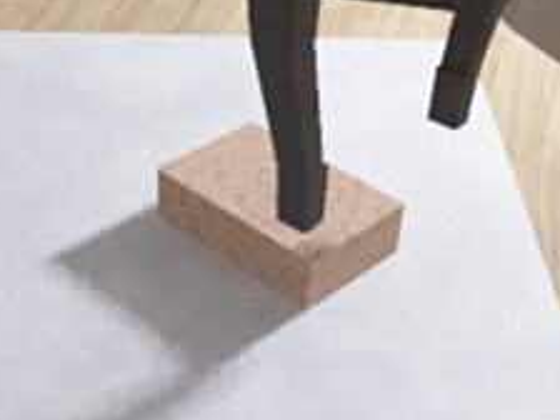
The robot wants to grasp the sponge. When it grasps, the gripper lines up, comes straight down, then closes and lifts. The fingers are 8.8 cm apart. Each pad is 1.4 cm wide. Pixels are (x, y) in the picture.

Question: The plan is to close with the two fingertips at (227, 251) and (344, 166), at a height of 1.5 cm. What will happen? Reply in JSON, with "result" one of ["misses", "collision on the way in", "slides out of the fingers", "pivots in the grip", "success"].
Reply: {"result": "success"}
